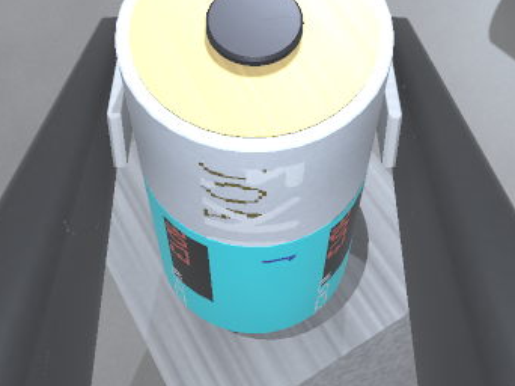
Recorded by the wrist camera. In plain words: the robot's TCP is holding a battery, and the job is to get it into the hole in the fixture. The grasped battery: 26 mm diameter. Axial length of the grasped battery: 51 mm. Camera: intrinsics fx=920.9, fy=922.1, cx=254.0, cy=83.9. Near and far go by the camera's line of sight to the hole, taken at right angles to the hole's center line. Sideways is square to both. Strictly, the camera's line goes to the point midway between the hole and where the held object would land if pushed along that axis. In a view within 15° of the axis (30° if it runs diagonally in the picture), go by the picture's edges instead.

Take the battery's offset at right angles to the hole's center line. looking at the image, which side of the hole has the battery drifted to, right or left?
left
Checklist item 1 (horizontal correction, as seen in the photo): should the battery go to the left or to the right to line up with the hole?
Right
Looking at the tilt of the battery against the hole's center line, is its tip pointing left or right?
Left
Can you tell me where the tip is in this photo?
(254, 241)
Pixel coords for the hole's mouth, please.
(273, 245)
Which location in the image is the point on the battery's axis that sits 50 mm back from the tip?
(254, 27)
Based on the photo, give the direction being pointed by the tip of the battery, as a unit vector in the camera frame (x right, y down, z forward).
[0.00, 0.54, 0.84]
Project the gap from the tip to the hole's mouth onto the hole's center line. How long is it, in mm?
2.7 mm
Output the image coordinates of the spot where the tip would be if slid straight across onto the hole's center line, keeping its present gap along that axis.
(269, 238)
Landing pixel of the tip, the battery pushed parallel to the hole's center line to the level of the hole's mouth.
(258, 249)
